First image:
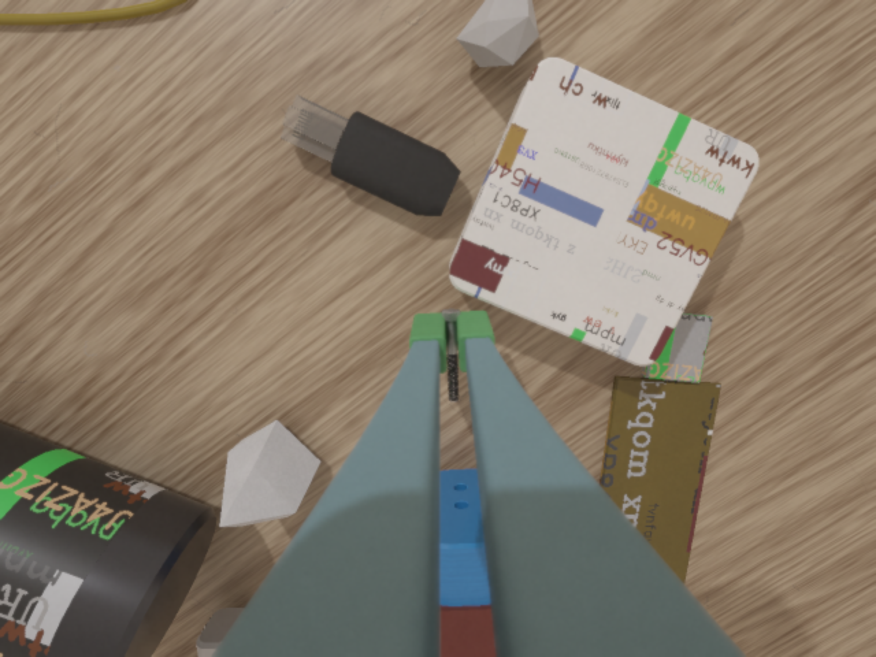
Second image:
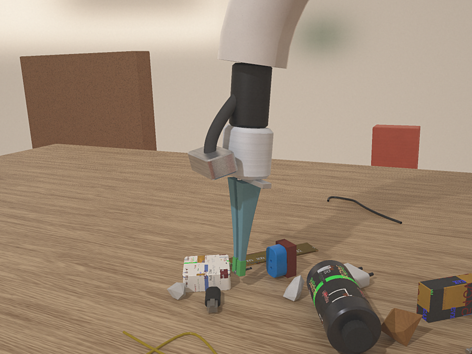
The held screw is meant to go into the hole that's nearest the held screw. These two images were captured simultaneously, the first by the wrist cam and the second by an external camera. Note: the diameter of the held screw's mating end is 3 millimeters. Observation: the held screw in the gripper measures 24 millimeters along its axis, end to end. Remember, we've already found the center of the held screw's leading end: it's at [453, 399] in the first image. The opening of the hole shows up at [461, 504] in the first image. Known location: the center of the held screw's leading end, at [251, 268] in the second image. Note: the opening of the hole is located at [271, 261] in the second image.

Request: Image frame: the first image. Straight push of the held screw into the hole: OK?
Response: No. Shift the held screw 1 mm to the right and 1 mm toward the viewer. Then slide it straight in.
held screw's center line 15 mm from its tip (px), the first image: [451, 343]
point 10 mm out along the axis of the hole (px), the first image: [459, 470]
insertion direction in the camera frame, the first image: [0.05, 0.98, 0.20]
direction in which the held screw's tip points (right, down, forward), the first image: [0.04, 0.98, 0.20]
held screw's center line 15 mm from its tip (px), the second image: [241, 270]
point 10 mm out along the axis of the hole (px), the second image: [264, 263]
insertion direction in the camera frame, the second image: [0.87, -0.14, 0.47]
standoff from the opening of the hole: 29 mm
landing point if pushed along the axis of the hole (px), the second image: [271, 262]
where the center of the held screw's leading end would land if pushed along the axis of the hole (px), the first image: [458, 502]
